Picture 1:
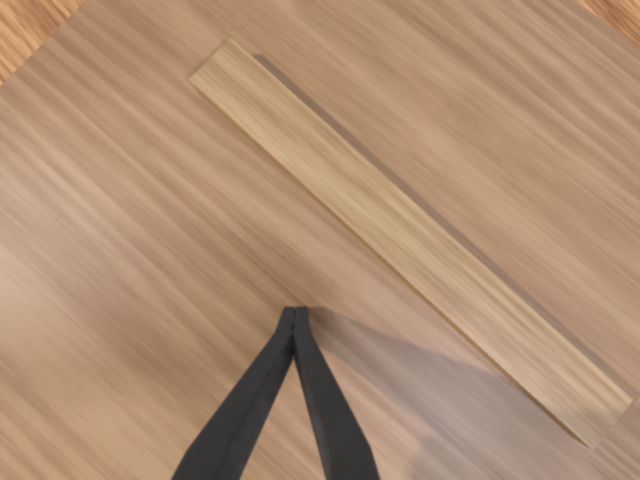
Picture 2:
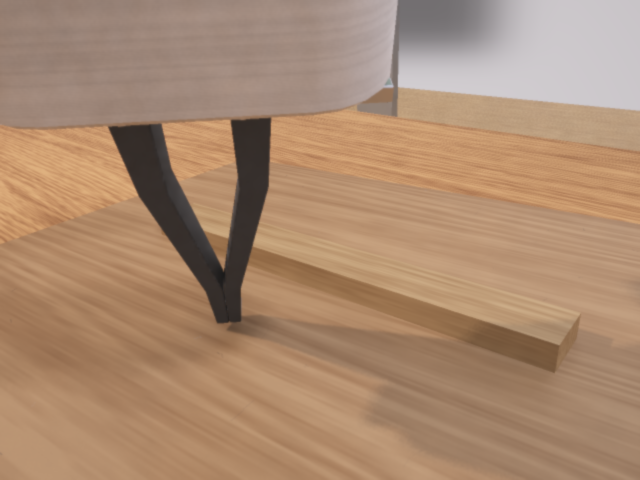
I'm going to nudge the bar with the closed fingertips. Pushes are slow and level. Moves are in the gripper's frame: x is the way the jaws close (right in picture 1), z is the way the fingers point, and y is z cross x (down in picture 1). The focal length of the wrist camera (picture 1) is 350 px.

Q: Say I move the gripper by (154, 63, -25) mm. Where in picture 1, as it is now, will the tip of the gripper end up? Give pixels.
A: (638, 465)

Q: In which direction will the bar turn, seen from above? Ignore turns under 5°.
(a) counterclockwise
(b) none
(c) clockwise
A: b

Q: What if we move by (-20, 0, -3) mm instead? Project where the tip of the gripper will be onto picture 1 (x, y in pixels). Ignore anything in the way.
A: (252, 323)
